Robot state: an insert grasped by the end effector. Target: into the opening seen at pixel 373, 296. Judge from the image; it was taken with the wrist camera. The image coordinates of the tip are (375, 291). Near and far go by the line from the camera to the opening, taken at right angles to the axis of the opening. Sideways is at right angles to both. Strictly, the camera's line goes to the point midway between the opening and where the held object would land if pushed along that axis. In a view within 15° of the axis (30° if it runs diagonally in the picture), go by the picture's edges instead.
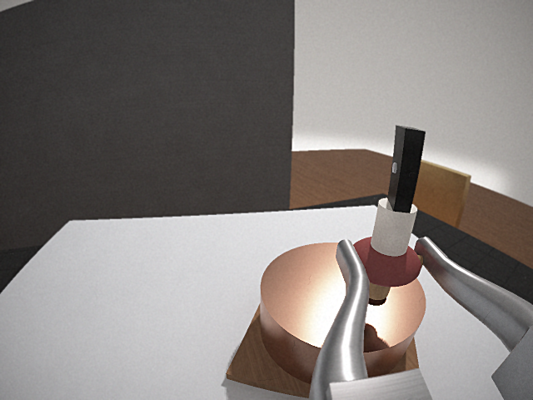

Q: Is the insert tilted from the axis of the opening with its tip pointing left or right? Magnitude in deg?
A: 0°

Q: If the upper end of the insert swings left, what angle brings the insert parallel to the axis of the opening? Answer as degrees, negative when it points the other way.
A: 0

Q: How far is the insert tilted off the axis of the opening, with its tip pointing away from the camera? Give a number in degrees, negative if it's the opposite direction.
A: 0

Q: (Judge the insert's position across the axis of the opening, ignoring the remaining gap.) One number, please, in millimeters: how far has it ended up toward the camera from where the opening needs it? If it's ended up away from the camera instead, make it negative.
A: +12 mm

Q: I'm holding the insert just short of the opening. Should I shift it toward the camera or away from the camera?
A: I should shift it away from the camera.
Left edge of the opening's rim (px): (361, 293)
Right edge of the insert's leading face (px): (387, 294)
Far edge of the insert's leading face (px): (377, 284)
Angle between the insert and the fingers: 90°
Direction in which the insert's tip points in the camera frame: [-0.02, 0.93, 0.36]
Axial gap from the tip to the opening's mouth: 12 mm
